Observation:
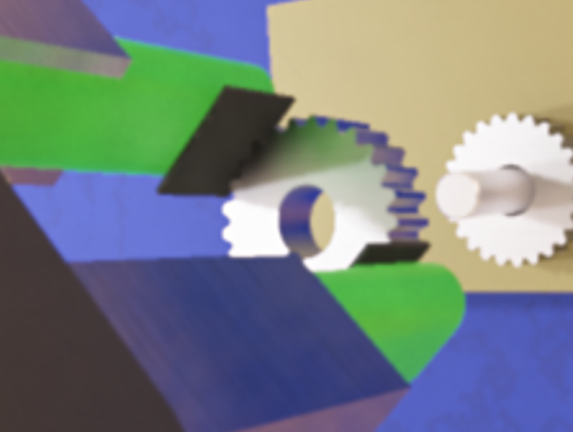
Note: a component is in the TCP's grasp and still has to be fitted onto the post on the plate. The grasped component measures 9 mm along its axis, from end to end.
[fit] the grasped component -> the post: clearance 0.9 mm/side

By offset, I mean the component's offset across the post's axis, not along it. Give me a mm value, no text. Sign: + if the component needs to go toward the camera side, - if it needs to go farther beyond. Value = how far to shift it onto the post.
-2.5

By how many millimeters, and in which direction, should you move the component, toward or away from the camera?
2.5 mm away from the camera

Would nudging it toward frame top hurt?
No

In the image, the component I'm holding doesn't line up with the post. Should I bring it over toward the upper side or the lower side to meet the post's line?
upper

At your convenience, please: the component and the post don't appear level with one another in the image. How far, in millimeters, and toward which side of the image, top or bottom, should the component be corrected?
Toward the top, 2.5 mm

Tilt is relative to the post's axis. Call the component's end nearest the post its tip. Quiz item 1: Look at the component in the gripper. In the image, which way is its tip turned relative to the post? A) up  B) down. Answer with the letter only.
B

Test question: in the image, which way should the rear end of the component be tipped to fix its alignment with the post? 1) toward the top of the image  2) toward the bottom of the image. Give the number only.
2

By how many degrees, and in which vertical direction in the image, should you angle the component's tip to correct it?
4° up
